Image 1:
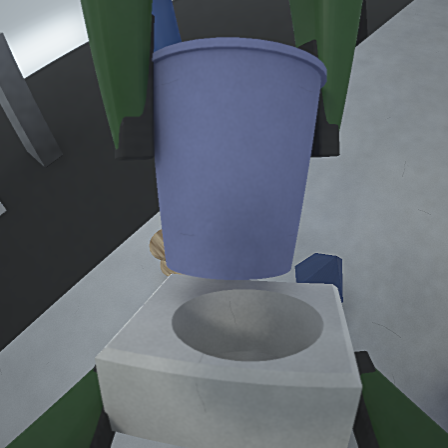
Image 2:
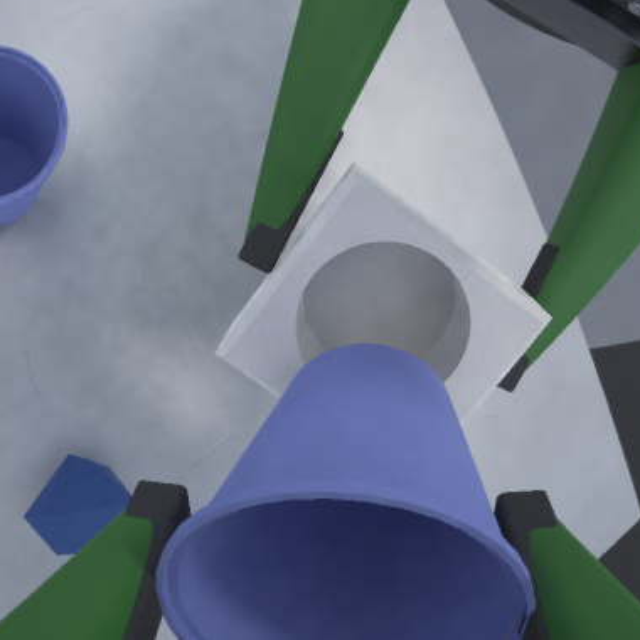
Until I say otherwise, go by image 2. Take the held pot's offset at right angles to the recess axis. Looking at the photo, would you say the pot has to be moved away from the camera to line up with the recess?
No

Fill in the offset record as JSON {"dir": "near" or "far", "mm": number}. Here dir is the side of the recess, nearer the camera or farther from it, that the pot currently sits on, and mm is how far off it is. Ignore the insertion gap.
{"dir": "far", "mm": 15.4}

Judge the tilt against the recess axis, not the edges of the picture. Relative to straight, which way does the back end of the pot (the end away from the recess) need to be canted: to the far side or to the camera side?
Camera side

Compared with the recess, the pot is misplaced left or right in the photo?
Left

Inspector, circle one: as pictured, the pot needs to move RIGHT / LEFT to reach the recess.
Right

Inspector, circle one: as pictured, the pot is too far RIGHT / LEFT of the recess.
Left

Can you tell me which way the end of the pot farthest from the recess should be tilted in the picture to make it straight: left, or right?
Right

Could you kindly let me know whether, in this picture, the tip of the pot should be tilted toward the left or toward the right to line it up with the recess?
The tip should be tilted toward the left.

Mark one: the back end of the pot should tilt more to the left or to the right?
right
